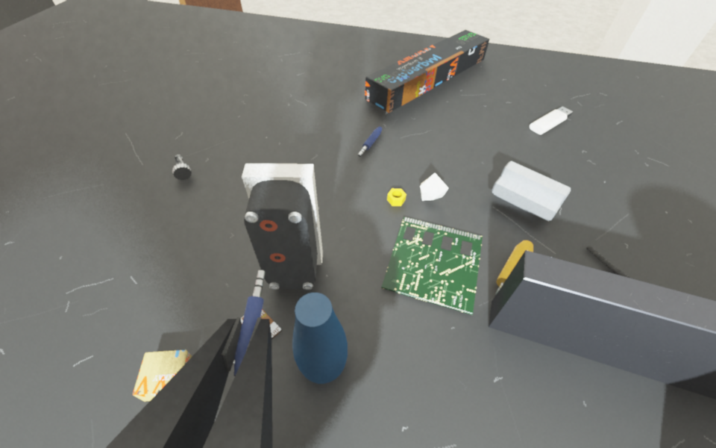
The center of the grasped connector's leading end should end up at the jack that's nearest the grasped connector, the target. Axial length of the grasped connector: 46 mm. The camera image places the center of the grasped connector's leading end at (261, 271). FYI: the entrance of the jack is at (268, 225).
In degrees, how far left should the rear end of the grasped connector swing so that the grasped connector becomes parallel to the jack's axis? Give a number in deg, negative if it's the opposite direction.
-1

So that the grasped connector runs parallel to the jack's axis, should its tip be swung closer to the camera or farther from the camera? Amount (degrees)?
Farther, 5°

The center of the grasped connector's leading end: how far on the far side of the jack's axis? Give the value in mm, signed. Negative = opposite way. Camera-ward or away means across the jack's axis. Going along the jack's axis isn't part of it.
-2.4

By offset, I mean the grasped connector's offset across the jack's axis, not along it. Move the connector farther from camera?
Yes
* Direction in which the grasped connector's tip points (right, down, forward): [0.04, -0.82, 0.57]
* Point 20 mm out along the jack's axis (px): (262, 257)
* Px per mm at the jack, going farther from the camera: 1.2
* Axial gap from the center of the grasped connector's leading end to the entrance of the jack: 28.8 mm
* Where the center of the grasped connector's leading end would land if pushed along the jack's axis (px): (271, 223)
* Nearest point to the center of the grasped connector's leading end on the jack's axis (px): (259, 273)
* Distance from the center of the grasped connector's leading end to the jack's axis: 2.6 mm
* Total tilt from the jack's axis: 5°
